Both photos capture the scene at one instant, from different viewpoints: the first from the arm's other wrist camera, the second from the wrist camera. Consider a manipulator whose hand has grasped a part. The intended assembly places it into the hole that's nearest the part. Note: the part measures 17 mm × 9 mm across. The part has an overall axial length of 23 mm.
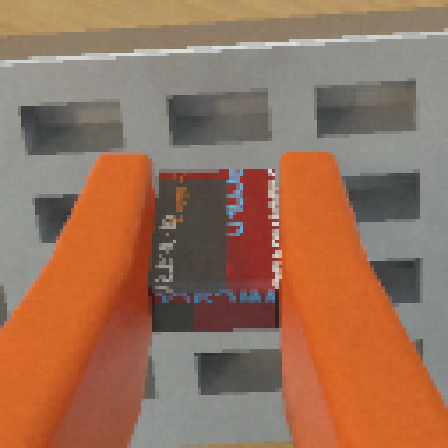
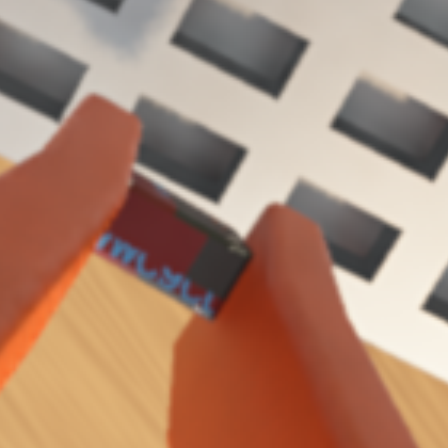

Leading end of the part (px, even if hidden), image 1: (217, 189)
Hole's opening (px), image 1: (219, 118)
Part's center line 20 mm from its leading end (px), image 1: (215, 294)
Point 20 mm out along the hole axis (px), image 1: (214, 174)
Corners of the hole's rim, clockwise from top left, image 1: (166, 96), (267, 89), (271, 140), (171, 146)
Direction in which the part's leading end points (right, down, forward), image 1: [-0.02, -0.51, 0.86]
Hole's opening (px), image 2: (180, 150)
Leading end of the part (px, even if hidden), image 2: (158, 224)
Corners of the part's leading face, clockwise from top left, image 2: (121, 168), (224, 230), (195, 278), (91, 218)
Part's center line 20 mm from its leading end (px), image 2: (168, 248)
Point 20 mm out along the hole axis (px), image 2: (175, 191)
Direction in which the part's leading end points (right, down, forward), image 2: [-0.10, -0.13, 0.99]
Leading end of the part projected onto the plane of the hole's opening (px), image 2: (167, 160)
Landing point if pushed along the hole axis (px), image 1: (223, 106)
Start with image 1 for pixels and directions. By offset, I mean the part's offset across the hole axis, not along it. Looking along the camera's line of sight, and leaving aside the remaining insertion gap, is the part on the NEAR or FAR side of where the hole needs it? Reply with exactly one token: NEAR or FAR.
NEAR
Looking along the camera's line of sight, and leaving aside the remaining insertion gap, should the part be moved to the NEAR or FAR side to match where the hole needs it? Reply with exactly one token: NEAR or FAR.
FAR
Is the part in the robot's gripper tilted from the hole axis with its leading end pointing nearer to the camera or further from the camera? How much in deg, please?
Nearer, 12°
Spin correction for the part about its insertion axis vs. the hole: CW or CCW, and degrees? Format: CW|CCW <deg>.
CCW 3
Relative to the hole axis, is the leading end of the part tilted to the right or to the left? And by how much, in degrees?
Left, 2°
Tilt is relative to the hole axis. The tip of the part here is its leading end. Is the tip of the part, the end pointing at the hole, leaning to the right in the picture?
No
